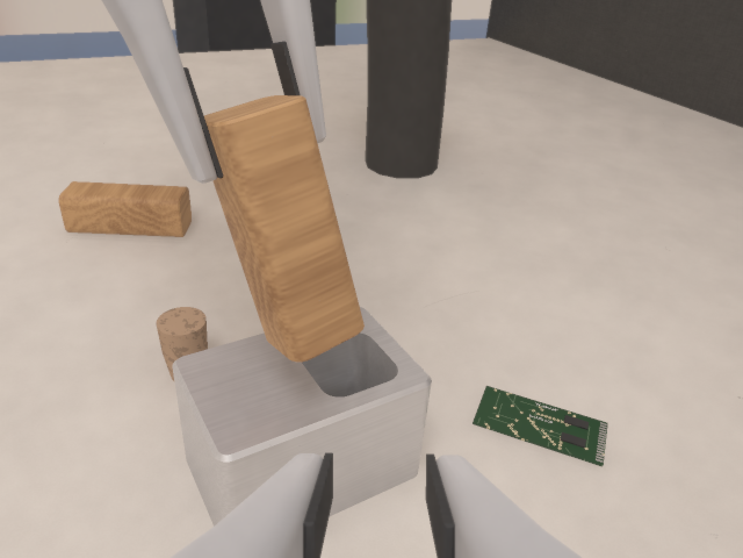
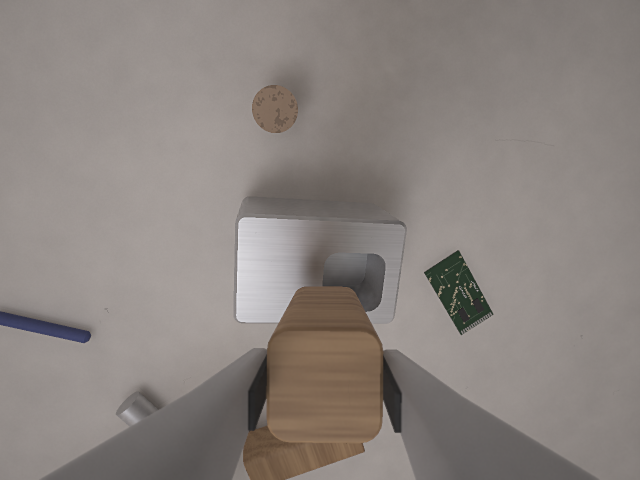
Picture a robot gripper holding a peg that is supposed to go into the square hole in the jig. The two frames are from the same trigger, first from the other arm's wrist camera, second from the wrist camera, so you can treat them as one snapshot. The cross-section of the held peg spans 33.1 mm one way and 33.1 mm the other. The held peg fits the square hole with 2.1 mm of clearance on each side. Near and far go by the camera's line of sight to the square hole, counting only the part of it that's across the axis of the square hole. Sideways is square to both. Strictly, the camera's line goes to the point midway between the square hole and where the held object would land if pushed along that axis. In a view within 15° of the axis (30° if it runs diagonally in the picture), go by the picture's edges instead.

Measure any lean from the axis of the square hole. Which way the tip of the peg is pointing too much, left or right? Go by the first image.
It points too much to the right.
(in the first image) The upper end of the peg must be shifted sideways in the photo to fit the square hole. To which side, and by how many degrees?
Right, 16°
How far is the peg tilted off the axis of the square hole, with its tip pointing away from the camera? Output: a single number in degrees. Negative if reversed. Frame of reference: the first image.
-8
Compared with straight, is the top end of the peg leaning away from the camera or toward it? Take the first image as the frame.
Away
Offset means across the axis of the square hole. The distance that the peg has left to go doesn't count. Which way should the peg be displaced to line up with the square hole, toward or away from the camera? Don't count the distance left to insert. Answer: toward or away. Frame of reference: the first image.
away
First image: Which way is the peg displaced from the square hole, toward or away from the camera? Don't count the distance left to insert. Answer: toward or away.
toward
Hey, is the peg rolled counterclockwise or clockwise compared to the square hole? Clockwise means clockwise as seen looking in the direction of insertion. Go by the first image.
counterclockwise
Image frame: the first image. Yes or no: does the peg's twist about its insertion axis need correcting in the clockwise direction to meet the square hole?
Yes
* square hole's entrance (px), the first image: [348, 362]
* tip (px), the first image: [315, 333]
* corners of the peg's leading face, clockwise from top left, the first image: [265, 338], [329, 306], [368, 329], [298, 365]
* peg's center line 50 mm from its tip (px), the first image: [280, 217]
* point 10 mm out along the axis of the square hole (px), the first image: [349, 345]
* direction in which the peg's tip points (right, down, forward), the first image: [0.22, 0.88, 0.41]
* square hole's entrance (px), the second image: [353, 283]
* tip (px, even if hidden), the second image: [325, 318]
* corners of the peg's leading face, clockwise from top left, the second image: [295, 287], [355, 288], [355, 348], [294, 347]
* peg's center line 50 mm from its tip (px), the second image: [325, 345]
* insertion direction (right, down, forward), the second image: [-0.14, -0.27, 0.95]
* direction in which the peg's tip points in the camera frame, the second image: [0.02, -0.01, 1.00]
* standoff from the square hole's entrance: 29 mm
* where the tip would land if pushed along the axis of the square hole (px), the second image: [317, 295]
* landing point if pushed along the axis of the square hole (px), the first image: [314, 388]
